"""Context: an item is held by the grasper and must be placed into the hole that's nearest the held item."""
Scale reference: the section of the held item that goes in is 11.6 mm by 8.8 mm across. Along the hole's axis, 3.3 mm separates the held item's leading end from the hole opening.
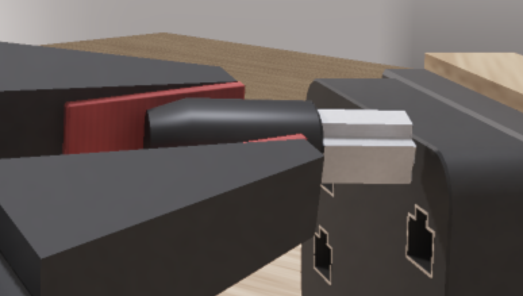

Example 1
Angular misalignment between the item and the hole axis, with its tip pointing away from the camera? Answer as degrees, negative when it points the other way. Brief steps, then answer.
Tip at (405, 148)
30 mm back along its center line: (219, 146)
If it were straight, that would be at (221, 153)
The difference has a component of 2.1 px away from the camera
At about 1.35 px/mm, that's 2.1 / 1.35 = 1.6 mm
Its tail end leans asin(1.6 / 30) = 3° that way, so its tip points toward the camera
Answer: -3
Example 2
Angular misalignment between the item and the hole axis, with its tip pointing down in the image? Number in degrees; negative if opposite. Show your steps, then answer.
Tip at (405, 148)
30 mm back along its center line: (219, 146)
If it were straight, that would be at (221, 153)
The difference has a component of 7.5 px up in the image
At about 6.48 px/mm, that's 7.5 / 6.48 = 1.2 mm
Its tail end leans asin(1.2 / 30) = 2° that way, so its tip points down in the image
Answer: 2
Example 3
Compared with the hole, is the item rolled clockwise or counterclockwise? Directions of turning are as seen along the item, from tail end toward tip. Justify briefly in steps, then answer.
Across its tip, its midline runs from (401, 173) to (408, 123)
Matched to the hole, that would run from (403, 175) to (407, 121)
So it's rolled about 15° clockwise
Answer: clockwise
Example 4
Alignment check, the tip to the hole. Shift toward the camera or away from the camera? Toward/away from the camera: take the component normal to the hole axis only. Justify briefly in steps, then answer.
Tip at (405, 148), hole at (420, 244)
Gap along the axis ≈ 3.3 mm
Pushed straight in, it lands at (424, 148)
Its miss has a component of 8.0 px toward the camera
Scale that way ≈ 2.07 px/mm
Offset = 8.0 / 2.07 = 3.9 mm
Answer: away
